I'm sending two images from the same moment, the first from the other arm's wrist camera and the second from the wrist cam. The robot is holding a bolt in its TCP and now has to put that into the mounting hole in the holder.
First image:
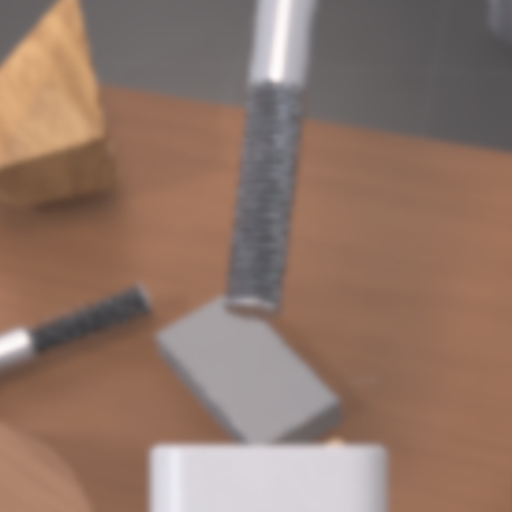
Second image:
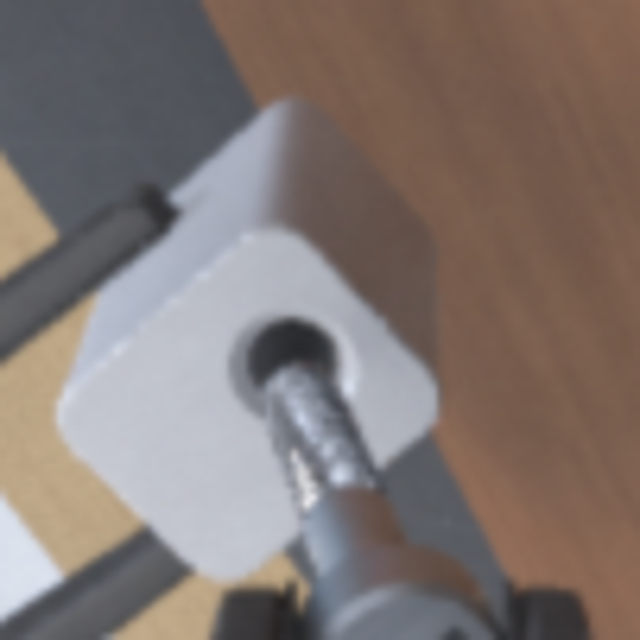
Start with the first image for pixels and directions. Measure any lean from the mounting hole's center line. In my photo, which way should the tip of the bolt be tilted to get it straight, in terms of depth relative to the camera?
Away from the camera

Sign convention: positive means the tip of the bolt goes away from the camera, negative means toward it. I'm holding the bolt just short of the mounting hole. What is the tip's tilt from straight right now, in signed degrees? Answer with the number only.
-8

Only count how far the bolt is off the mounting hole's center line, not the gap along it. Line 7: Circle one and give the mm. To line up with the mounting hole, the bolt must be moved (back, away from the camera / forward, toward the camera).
Forward, toward the camera, 3.9 mm

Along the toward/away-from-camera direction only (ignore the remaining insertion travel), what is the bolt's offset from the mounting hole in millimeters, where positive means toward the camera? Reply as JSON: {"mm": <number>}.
{"mm": -3.9}

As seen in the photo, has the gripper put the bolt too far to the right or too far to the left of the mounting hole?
It has put it too far to the left.

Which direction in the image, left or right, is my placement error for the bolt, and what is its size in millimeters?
Left, 1.7 mm

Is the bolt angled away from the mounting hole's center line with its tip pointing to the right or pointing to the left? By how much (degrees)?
7 deg left
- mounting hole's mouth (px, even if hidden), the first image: (265,456)
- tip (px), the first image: (252,312)
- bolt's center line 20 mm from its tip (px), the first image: (269,162)
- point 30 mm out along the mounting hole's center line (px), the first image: (265,218)
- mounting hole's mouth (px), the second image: (293,368)
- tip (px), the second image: (302,401)
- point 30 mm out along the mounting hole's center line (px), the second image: (279,486)
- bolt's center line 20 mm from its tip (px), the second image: (334,484)
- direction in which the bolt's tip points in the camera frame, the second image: [-0.20, -0.44, 0.87]
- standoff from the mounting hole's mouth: 18.9 mm
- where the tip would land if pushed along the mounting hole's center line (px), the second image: (309,331)
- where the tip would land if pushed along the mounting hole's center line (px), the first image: (252,457)
